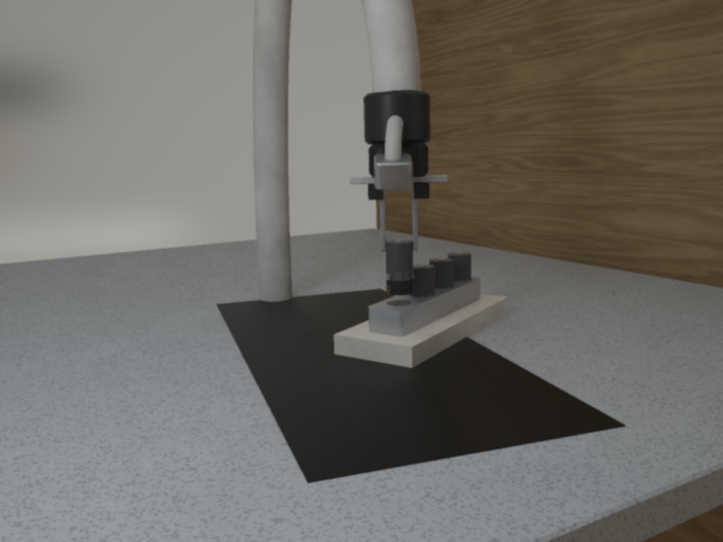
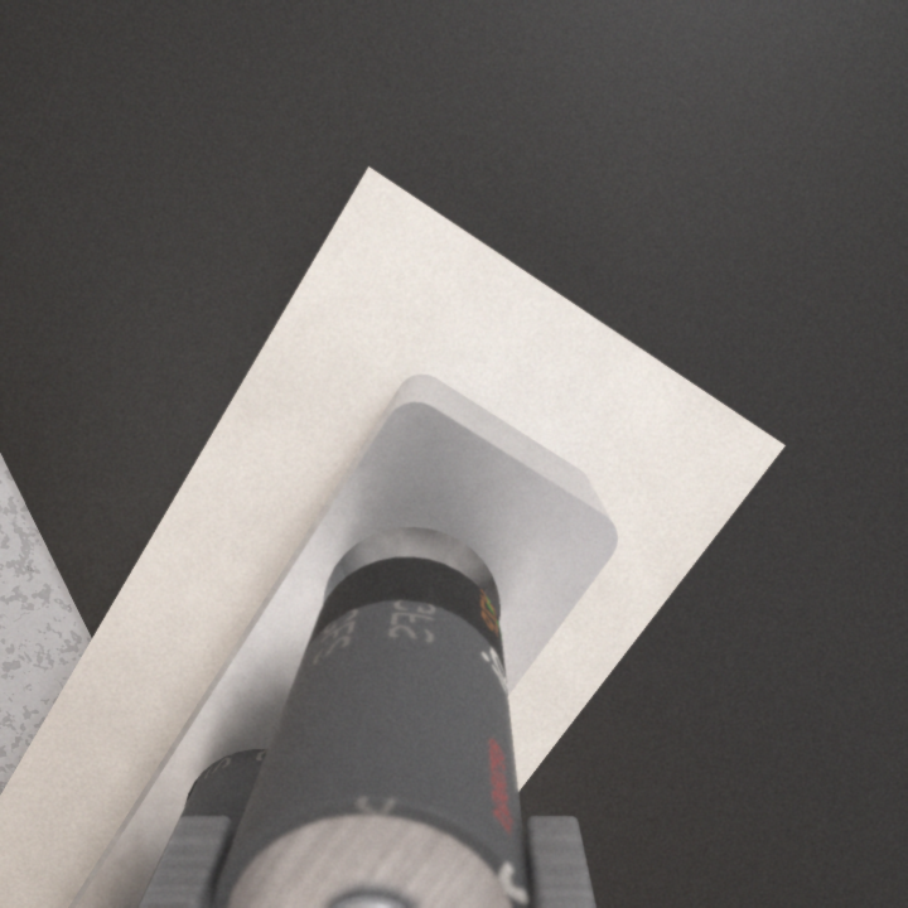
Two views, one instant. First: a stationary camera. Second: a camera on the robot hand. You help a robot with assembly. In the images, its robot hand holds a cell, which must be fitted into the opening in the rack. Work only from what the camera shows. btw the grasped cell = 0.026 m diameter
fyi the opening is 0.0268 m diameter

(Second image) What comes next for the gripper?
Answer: It's lined up and straight, so push it straight in.
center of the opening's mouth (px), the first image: (400, 303)
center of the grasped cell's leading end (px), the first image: (399, 292)
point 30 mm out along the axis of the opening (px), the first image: (399, 272)
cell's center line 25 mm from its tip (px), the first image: (399, 267)
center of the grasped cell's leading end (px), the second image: (408, 643)
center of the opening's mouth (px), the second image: (411, 610)
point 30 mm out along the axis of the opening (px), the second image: (398, 724)
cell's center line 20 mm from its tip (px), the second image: (397, 725)
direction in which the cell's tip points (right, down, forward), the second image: [0.01, -0.25, 0.97]
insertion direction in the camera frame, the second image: [0.00, -0.25, 0.97]
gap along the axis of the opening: 0.010 m
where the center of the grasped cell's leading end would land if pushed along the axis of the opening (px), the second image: (411, 610)
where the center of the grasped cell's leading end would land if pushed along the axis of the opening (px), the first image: (400, 303)
